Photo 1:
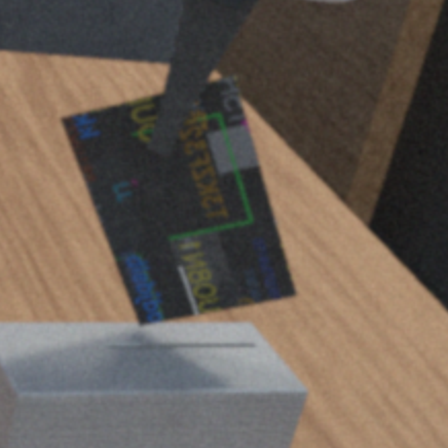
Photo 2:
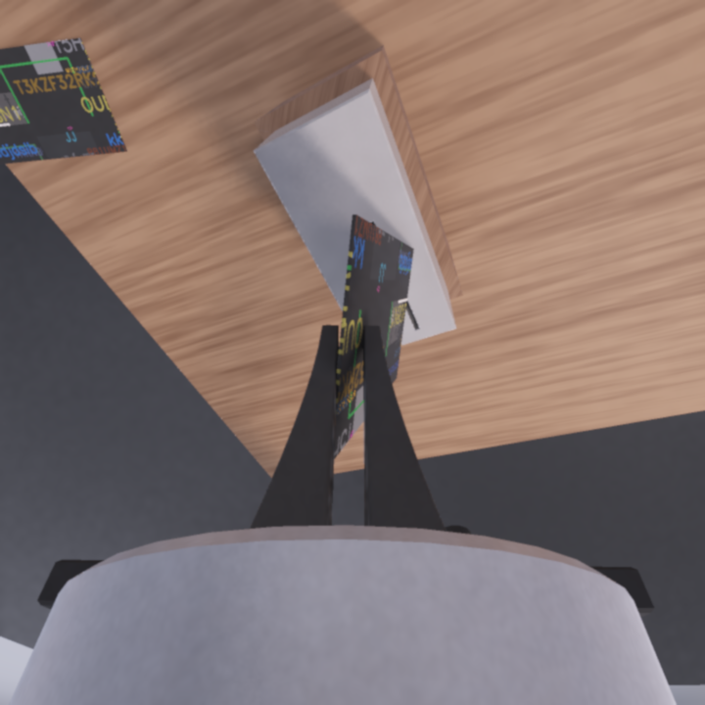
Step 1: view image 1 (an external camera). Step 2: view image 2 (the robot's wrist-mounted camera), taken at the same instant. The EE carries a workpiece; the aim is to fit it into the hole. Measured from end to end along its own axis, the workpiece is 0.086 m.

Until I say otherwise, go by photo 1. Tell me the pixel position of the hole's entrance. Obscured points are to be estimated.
[182, 345]

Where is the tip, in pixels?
[217, 311]

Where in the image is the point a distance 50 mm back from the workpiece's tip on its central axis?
[177, 192]

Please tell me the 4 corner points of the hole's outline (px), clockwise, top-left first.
[106, 344], [253, 343], [256, 347], [108, 347]

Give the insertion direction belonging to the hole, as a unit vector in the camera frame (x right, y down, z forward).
[-0.15, 0.83, 0.54]

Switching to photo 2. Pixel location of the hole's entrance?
[396, 280]

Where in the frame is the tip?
[404, 315]

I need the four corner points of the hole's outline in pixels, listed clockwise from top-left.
[368, 223], [373, 221], [419, 328], [415, 330]

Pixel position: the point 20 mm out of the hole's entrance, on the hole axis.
[397, 305]

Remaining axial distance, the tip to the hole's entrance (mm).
14 mm

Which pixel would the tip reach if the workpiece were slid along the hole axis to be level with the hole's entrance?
[403, 298]

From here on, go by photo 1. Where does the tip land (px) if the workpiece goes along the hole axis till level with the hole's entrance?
[207, 345]

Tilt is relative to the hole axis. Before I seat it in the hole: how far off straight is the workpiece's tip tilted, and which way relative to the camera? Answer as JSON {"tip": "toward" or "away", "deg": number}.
{"tip": "away", "deg": 17}

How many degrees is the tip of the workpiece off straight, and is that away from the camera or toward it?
17°, away from the camera

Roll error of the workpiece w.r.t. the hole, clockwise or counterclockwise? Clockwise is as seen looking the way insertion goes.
Clockwise

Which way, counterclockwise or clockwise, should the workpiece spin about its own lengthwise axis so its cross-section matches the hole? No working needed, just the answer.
Counterclockwise

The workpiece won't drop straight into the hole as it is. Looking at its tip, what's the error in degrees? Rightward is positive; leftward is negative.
+26°

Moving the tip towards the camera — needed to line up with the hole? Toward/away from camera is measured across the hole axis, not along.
Yes

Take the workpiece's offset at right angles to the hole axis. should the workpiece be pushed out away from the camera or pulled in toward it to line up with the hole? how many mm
pulled in toward the camera, 5 mm
